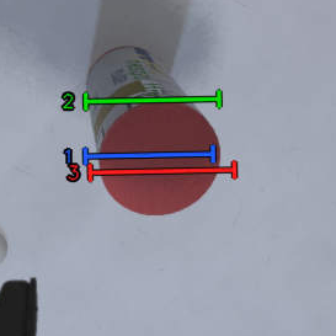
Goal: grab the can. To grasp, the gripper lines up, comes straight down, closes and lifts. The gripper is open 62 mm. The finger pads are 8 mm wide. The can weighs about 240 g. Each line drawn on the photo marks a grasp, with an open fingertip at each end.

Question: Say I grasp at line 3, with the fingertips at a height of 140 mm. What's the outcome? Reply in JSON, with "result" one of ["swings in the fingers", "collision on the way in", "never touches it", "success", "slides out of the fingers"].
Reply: {"result": "never touches it"}
